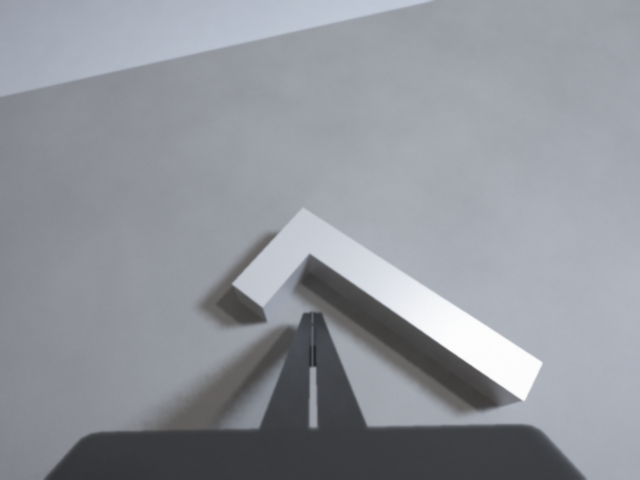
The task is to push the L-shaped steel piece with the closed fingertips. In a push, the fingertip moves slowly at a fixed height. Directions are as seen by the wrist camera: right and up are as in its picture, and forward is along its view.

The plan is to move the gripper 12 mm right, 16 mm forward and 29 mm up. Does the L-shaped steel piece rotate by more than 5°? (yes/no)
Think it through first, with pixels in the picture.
The push goes from [312, 320] to [339, 249].
In the picture, it goes mostly up.
The center of mass is at [369, 296].
The push's line passes left of the center of mass.
Pushing up, left of the center of mass, turns it clockwise.
Answer: yes
